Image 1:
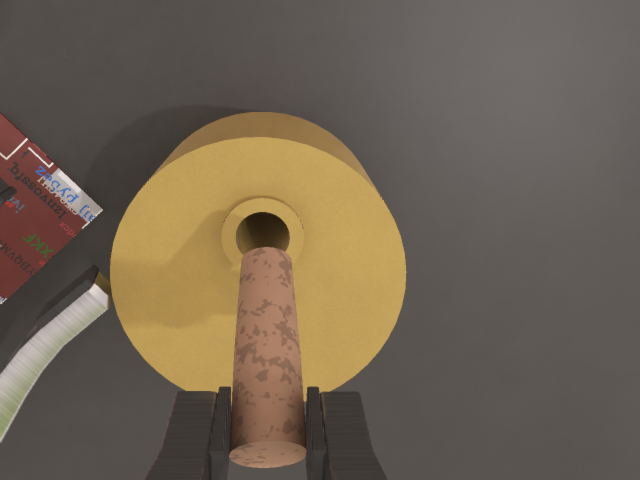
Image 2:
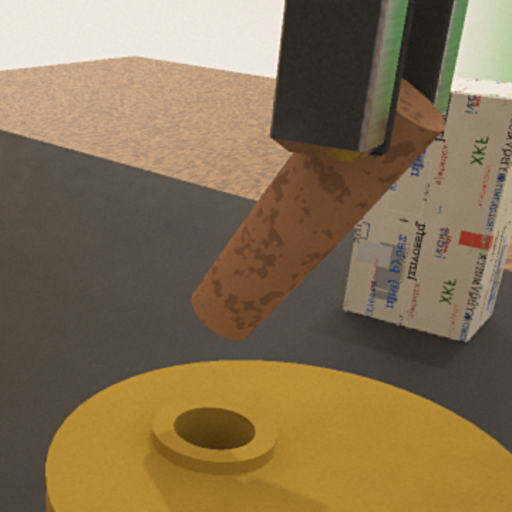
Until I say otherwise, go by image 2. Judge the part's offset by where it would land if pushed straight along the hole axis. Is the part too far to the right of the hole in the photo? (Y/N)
N
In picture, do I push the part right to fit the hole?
Yes
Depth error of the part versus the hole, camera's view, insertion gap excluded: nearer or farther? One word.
farther
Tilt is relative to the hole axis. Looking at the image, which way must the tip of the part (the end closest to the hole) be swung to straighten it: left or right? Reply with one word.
right
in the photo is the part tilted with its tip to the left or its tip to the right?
left
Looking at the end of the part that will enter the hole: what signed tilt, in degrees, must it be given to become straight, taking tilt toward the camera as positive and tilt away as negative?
14°
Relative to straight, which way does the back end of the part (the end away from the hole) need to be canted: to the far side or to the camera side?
Far side
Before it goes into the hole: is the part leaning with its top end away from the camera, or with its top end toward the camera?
toward
